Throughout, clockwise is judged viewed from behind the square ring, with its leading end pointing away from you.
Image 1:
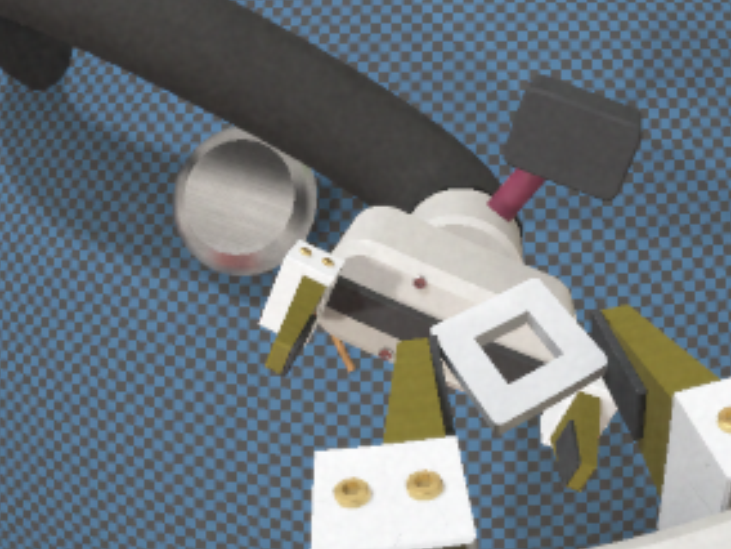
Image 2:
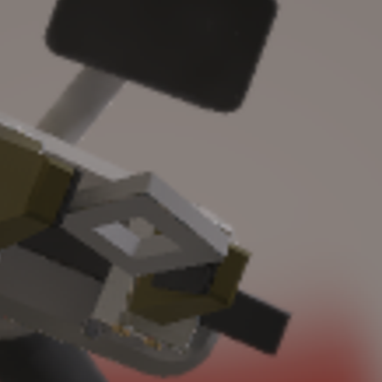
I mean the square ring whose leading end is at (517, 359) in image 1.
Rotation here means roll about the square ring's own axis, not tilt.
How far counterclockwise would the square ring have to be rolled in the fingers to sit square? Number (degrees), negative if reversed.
-21.1
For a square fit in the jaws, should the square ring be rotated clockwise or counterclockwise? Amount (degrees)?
clockwise, 21.1 degrees
